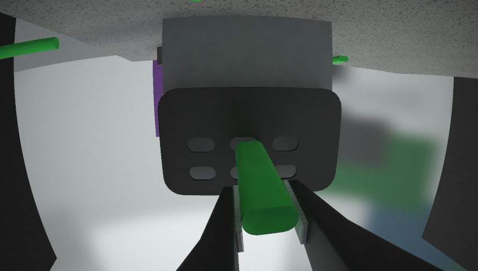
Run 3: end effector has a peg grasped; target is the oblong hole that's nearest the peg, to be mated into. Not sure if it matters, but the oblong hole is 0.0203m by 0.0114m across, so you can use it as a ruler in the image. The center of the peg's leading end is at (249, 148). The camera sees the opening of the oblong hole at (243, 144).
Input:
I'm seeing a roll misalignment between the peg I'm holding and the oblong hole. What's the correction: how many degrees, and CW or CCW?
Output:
4.8° CW

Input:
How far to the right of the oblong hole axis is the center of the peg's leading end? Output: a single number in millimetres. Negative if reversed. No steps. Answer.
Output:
3.0

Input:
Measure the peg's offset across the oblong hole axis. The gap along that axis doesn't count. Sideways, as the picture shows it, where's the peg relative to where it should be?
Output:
Too far right

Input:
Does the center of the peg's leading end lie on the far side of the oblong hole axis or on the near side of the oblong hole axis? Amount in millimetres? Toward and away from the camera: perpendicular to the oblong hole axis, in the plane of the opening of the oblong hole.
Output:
far side, 2.1 mm

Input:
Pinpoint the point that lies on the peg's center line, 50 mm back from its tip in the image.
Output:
(257, 175)

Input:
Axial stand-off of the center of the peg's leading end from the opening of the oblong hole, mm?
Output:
Unclear from this far: roughly 0 to 18 mm. A closer look would help.

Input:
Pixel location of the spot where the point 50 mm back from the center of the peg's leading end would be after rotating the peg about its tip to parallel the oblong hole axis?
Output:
(257, 175)

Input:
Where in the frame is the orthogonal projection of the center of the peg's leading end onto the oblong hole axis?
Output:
(244, 146)

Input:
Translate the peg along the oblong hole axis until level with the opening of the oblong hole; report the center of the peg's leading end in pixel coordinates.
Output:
(248, 146)
